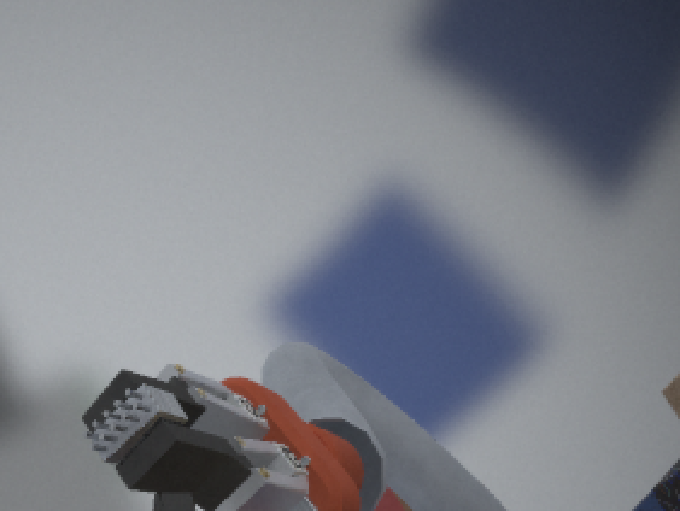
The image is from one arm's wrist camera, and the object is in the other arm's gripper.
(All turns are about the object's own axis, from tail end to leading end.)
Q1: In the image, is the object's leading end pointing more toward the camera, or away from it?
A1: toward

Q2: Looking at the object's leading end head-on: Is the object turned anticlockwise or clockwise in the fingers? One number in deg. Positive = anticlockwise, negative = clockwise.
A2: -6

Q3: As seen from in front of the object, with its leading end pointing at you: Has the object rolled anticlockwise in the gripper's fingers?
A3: no

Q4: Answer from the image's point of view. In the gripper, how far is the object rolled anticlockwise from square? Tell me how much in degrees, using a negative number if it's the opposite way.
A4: -6
